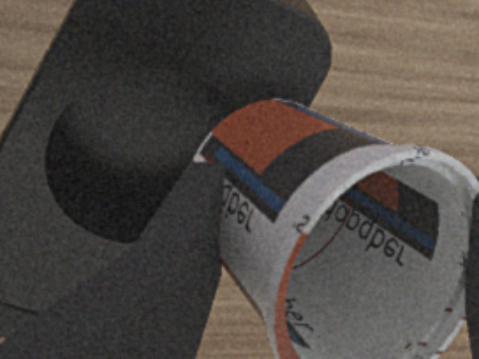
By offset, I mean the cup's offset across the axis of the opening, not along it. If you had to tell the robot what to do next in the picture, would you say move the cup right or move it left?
I'd say move it left.
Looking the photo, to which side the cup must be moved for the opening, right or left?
Left
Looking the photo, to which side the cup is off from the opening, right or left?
Right
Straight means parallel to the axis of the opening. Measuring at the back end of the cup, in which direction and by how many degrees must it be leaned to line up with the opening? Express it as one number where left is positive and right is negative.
+21°
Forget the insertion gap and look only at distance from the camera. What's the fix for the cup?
Move it toward the camera.
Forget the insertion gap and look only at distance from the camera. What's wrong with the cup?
Too far from the camera.
